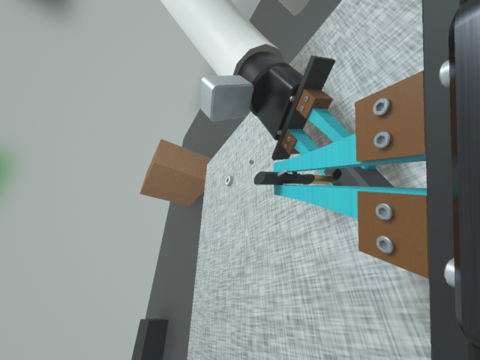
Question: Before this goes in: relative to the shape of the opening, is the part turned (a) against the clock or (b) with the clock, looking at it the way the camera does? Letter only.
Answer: b
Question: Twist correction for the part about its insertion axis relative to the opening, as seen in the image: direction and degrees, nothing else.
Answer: counterclockwise 28.0°
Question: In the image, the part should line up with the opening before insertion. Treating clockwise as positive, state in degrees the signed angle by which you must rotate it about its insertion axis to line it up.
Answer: -28.0°
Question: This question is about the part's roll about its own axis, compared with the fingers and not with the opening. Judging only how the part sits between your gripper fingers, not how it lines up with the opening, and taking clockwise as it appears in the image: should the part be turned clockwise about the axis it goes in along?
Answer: Yes
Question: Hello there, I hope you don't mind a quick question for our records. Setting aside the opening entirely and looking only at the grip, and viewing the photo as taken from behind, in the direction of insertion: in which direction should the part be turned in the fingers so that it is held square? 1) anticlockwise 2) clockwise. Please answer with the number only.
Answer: 2
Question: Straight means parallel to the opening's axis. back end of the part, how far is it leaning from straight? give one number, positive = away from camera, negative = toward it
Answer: -4.4°
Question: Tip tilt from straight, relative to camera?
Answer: 4.4° away from the camera.
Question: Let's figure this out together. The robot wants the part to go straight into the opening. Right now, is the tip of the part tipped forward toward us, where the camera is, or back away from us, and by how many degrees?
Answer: Back away from us, 4.4 degrees.
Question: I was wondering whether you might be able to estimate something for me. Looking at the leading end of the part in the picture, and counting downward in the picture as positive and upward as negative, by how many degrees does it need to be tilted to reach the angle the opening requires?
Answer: -2.4°
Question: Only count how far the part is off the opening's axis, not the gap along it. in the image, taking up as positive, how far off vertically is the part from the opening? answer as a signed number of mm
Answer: -3.0 mm
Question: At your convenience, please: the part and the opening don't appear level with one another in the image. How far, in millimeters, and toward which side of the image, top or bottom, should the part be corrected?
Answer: Toward the top, 3.0 mm
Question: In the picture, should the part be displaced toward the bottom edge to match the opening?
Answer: No
